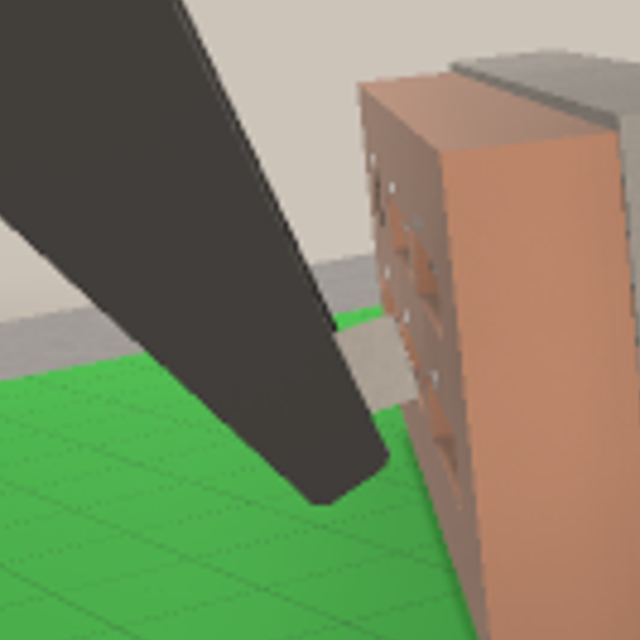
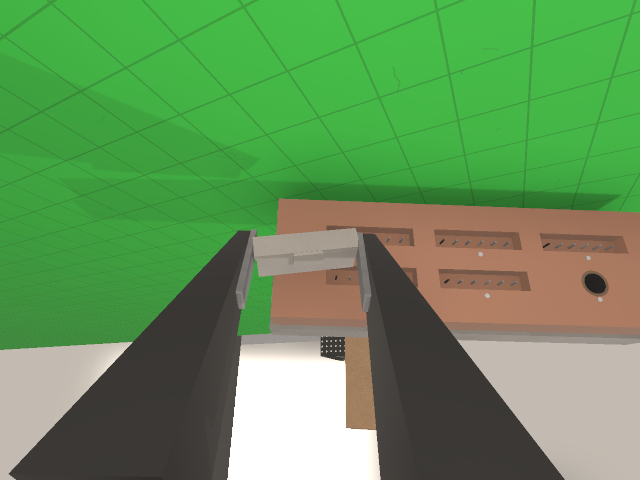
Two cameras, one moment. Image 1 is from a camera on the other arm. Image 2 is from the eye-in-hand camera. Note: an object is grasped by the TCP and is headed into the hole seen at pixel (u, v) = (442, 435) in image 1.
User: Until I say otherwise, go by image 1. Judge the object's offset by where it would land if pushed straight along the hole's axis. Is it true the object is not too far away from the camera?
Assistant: Yes

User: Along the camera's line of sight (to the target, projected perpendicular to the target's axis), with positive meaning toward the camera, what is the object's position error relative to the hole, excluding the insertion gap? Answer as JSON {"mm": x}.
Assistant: {"mm": 31}

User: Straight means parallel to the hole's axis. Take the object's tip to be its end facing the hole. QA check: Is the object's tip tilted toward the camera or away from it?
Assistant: The tip is tilted 3° toward the camera.

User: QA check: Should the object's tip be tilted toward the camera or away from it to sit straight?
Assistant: The tip should be tilted 3° away from the camera.

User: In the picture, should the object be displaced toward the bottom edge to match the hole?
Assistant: Yes

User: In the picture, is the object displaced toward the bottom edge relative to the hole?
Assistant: No

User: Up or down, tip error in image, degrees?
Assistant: Up 12°

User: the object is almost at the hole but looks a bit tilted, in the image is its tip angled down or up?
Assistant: its tip is angled up.
